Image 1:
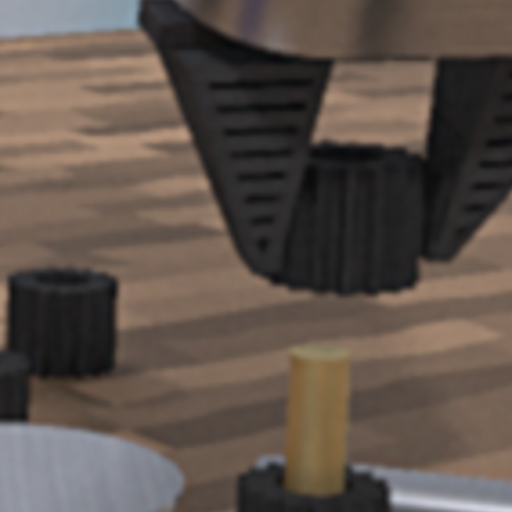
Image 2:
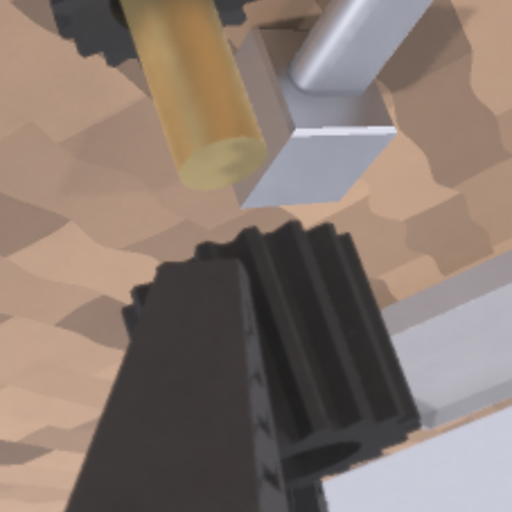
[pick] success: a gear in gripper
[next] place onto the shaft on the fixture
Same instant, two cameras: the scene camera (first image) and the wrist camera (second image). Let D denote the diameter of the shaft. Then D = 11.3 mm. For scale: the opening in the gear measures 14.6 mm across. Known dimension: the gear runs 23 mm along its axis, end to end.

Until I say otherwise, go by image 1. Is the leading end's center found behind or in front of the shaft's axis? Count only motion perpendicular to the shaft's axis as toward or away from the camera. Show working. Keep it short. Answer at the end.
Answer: Image 1: leading end at [339, 278], shaft at [320, 351]
Image 2: leading end at [239, 284], shaft at [223, 164]
Let g be the gap along the axis, d the offset away from image 1's camera, and s the offset to the right in image 1
s ≈ 2.7 mm
In image 1 it looks 13.8 mm out along the axis: 0.97 g + 0.26 d = 13.8
In image 2 it looks -3.0 mm across the axis (right is positive): 0.92 d - 0.4 s = -3.0
Solving: g = 14.8 mm, d = -2.1 mm
Answer: in front
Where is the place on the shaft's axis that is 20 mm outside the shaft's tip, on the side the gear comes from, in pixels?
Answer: [326, 248]
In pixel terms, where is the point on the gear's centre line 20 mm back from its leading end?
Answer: [344, 172]
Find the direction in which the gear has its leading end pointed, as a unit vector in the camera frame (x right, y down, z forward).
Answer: [-0.02, 0.97, 0.23]
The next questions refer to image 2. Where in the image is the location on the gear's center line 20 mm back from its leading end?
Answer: [291, 438]
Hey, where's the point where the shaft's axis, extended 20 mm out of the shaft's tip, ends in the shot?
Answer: [274, 310]
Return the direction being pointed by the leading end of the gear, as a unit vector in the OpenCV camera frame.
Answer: [-0.31, -0.91, 0.27]
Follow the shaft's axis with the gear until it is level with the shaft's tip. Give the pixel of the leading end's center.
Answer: [203, 179]
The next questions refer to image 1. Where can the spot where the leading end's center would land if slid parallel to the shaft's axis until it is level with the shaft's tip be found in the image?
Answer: [335, 355]
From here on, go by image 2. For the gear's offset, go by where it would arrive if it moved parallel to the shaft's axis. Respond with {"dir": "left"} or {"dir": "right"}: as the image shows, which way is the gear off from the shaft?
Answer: {"dir": "left"}
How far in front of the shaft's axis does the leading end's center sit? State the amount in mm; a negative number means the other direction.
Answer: -1.7
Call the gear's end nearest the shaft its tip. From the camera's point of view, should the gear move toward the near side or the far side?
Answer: Toward the near side.
